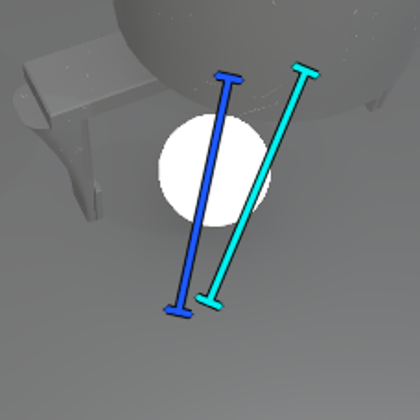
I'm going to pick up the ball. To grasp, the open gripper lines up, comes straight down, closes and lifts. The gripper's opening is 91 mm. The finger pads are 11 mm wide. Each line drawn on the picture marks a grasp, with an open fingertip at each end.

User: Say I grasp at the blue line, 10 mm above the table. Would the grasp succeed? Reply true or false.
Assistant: true
